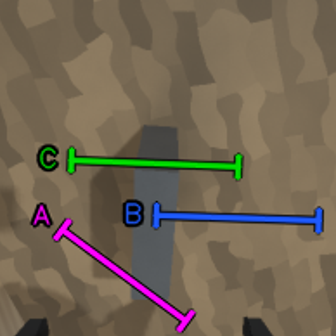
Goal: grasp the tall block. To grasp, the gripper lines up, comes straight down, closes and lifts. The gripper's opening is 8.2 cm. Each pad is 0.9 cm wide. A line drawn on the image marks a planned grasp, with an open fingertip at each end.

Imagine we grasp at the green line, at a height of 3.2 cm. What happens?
It's held firmly, and lifts cleanly.
